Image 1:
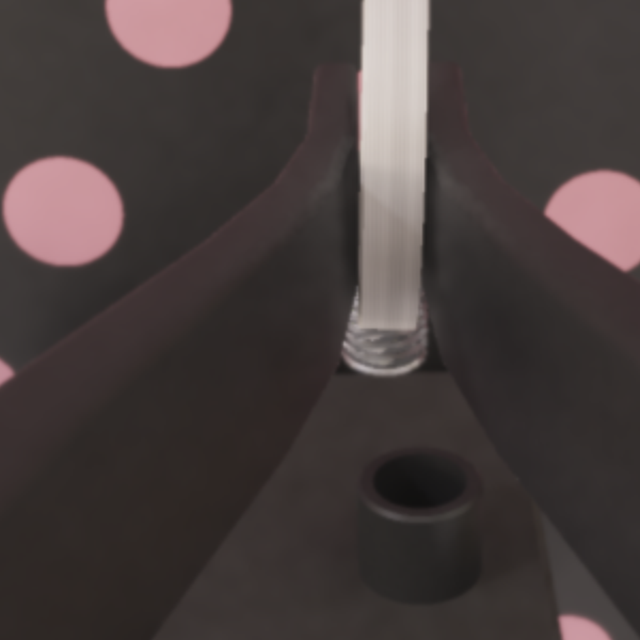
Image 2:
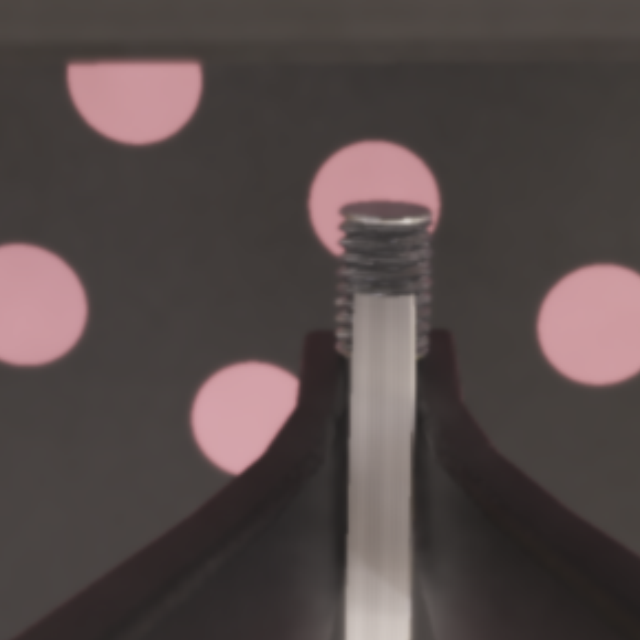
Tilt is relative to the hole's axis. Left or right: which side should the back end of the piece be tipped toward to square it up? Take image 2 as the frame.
Right
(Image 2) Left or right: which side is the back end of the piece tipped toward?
Left
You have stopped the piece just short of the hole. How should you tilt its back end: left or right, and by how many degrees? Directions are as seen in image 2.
Right, 2.1°
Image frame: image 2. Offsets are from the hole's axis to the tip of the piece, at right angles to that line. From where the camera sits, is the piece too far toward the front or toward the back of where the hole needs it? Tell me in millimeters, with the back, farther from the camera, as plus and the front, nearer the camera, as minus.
+1 mm
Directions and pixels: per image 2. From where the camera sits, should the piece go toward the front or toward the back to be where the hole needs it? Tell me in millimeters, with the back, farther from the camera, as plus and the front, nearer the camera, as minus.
-1 mm
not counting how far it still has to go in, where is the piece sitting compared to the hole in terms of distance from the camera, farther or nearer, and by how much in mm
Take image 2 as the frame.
farther, 1 mm
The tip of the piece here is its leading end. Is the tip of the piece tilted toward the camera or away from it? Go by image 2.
away
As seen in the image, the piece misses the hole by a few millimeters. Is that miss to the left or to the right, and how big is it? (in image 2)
To the right, 3 mm
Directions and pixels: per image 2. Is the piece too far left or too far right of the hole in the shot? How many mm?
Right, 3 mm
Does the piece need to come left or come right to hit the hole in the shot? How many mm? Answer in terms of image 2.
Left, 3 mm
